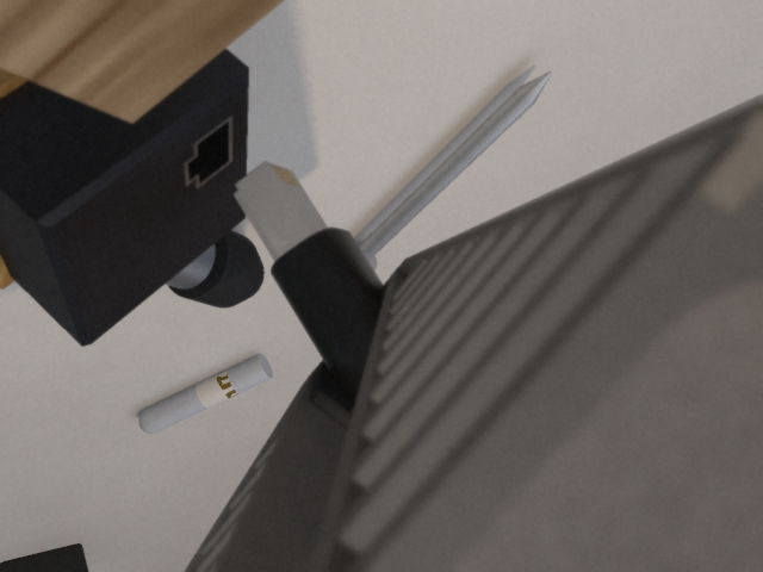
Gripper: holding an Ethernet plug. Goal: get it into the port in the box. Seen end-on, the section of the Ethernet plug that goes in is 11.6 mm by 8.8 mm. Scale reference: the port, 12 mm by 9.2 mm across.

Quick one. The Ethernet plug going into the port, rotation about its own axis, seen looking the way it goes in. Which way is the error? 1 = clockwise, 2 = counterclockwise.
2

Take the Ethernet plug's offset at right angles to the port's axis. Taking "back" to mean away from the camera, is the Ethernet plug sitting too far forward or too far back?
too far back

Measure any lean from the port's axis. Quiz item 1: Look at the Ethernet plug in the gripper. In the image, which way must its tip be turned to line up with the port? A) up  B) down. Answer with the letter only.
B

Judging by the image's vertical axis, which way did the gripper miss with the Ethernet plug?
Up
